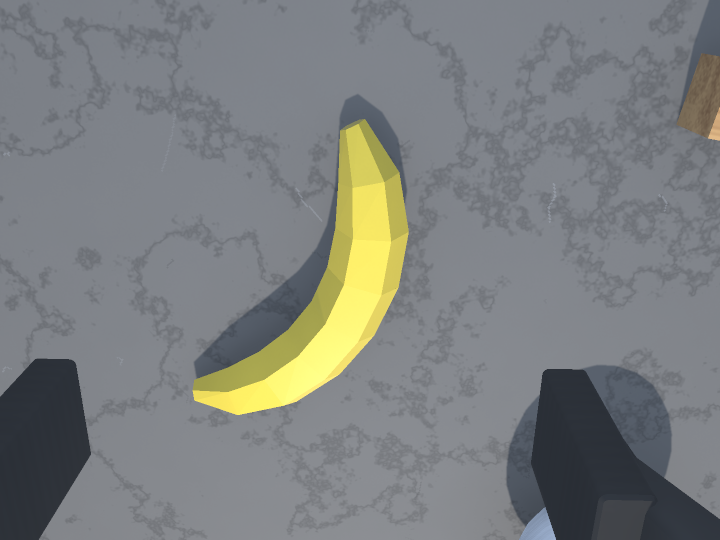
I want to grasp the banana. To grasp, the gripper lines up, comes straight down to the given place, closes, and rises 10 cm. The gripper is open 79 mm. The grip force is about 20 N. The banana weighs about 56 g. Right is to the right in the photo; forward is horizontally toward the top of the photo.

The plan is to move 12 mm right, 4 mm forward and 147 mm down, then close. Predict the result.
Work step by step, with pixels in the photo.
Open fingertips: (268, 176) and (481, 179)
Their height above the table: 5 mm
Way in: clear.
The fingers overlap it by 17 mm from their tips.
Width at the pads: 24 mm
Once gripped, the pads press on it about 5° from head-on.
Weight: about 56 g
Center of mass: (325, 307), 54 mm horizontally from the middle of where it's gripped
The pads can hold that.
Answer: It's held firmly, and lifts cleanly.

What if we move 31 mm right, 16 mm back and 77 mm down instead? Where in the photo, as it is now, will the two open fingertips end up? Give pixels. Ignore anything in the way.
(306, 306) and (581, 311)

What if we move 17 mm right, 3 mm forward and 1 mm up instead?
(177, 395) and (637, 404)
